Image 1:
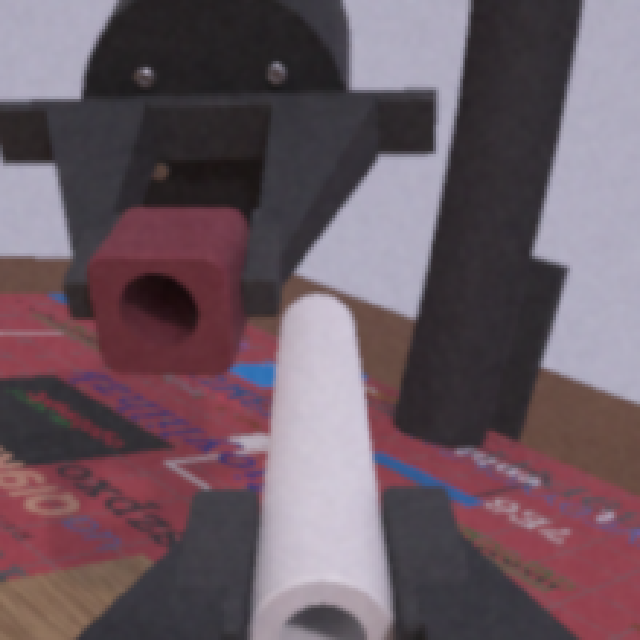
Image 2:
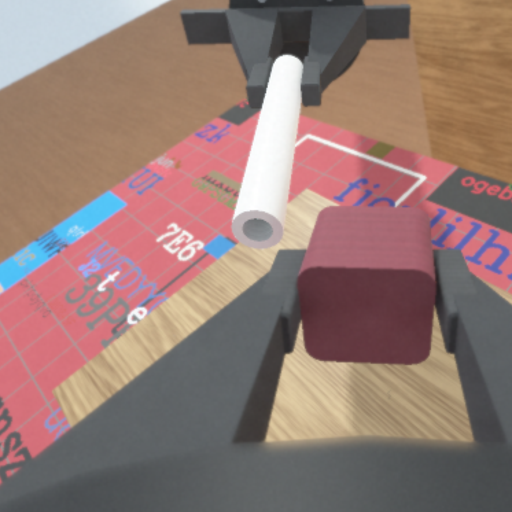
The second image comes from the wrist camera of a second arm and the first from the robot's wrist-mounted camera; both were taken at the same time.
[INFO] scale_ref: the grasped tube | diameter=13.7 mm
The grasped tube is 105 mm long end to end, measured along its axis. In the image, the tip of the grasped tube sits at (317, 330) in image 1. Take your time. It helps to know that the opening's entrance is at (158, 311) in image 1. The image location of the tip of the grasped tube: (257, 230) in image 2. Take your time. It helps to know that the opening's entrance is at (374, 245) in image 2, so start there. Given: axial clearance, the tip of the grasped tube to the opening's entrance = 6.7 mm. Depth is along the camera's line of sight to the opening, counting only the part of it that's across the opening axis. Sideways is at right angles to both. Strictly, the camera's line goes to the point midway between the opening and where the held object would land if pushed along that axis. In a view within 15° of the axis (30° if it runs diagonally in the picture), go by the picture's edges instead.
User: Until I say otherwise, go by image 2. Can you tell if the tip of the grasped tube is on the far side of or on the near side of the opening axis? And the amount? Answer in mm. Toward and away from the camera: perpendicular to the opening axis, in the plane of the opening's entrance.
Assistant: 10.5 mm to the far side

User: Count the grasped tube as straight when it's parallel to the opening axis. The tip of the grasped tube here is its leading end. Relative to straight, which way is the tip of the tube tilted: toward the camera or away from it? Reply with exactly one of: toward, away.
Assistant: away

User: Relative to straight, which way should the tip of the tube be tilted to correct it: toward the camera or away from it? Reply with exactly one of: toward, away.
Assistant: toward

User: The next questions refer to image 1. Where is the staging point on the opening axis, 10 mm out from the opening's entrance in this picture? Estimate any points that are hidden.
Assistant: (146, 333)

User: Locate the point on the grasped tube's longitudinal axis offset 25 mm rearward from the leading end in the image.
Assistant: (318, 371)

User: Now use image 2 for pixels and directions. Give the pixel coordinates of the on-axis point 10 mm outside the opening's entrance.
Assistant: (376, 226)

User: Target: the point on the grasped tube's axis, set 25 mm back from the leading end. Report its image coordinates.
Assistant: (268, 177)

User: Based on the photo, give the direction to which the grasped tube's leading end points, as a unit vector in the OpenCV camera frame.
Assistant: [0.04, 0.70, -0.72]

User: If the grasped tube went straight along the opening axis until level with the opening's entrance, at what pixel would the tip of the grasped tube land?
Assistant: (250, 243)

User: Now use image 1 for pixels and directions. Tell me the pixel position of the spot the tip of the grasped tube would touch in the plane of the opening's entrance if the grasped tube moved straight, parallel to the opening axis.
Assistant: (321, 315)

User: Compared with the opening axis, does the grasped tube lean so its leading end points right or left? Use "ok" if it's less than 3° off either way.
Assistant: ok

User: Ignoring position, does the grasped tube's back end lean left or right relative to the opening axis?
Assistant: right
